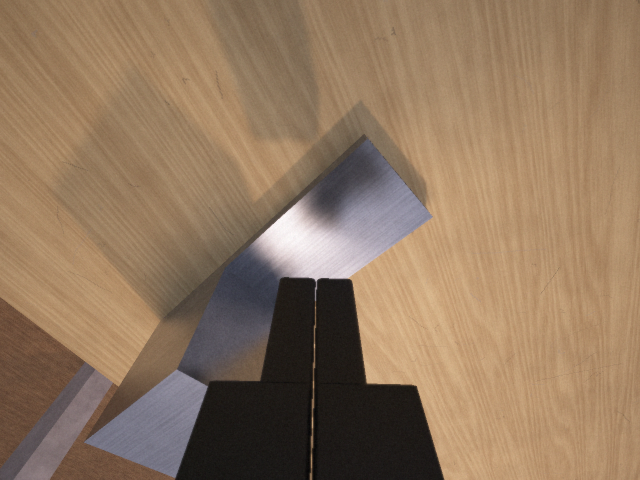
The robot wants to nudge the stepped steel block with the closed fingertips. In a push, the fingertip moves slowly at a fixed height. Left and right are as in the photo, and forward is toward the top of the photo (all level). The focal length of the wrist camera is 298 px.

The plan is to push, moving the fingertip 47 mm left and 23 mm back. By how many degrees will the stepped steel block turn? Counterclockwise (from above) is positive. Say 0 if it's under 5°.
20

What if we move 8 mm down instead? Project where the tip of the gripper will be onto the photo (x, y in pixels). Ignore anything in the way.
(315, 281)

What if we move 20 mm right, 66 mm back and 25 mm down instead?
(354, 355)
